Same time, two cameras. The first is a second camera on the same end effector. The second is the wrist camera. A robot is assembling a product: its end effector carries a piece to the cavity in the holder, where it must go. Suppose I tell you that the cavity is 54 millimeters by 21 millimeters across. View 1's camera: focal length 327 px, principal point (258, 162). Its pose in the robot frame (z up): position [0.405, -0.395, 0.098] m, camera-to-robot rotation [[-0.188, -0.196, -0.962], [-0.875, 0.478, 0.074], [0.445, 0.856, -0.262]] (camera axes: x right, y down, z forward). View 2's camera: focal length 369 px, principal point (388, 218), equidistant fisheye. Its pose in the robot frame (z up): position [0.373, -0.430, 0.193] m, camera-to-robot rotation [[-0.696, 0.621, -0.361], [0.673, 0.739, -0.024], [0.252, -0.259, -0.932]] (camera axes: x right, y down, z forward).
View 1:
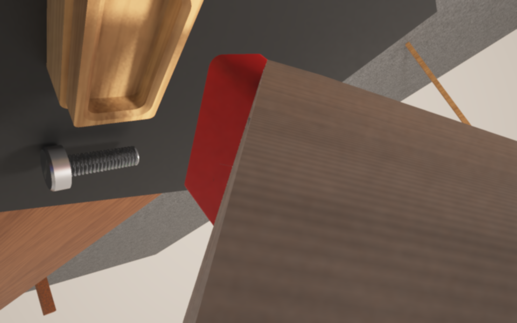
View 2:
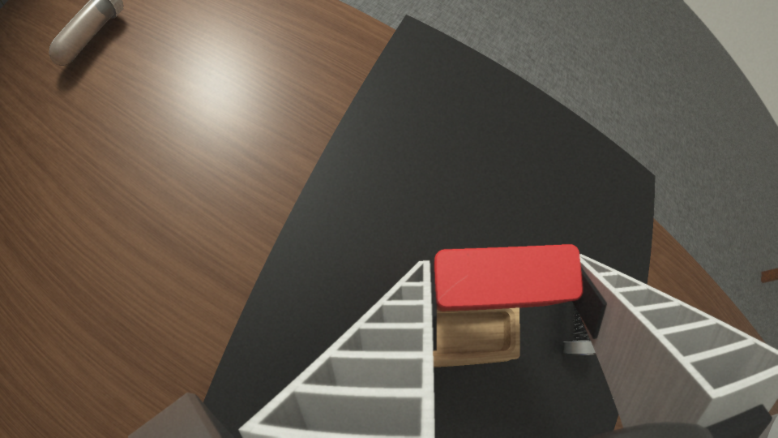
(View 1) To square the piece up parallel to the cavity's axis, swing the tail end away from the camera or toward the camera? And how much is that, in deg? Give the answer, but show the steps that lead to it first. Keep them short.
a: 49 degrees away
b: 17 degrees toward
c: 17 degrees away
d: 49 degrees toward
Leading end at (220, 126)
10 mm back along its center line: (236, 144)
If it were straight, that would be at (232, 151)
The difference has a component of 3.1 px toward the camera
At about 1.04 px/mm, that's 3.1 / 1.04 = 3.0 mm
Its tail end leans asin(3.0 / 10) = 17° that way, so its leading end points away from the camera
Final answer: c
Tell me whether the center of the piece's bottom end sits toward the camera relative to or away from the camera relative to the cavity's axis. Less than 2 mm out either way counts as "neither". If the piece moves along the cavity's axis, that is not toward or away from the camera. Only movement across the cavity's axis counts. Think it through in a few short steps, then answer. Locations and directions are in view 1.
View 1: leading end at (220, 126), cavity at (132, 66)
View 2: leading end at (494, 286), cavity at (467, 333)
Let g be the gap along the axis, d the offset away from view 1's camera, and s the offset to the right in view 1
s ≈ 17.6 mm
In view 1 it looks 26.8 mm out along the axis: 0.79 g + 0.61 d - 0.06 s = 26.8
In view 2 it looks -21.1 mm across the axis (down is positive): -0.6 d - 0.8 s = -21.1
Solving: g = 26.2 mm, d = 11.7 mm
Final answer: away
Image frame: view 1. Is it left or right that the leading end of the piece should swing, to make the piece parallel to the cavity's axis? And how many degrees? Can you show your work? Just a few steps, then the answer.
Leading end at (220, 126)
10 mm back along its center line: (236, 144)
If it were straight, that would be at (232, 151)
The difference has a component of 5.8 px right
At about 3.03 px/mm, that's 5.8 / 3.03 = 1.9 mm
Its tail end leans asin(1.9 / 10) = 11° that way, so its leading end points left
Final answer: right, 11 degrees
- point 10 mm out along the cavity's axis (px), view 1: (143, 91)
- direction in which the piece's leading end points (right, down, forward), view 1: [-0.59, -0.63, 0.50]
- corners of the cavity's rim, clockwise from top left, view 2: (415, 312), (512, 311), (512, 350), (415, 356)
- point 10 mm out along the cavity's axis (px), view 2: (476, 333)
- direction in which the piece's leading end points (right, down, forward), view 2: [0.10, 0.28, 0.96]
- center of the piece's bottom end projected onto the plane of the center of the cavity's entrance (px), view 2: (467, 291)
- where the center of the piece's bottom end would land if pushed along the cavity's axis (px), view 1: (190, 66)
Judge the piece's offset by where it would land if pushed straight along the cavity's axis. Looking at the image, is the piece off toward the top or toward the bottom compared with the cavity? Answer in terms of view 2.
It's off toward the top of the image.
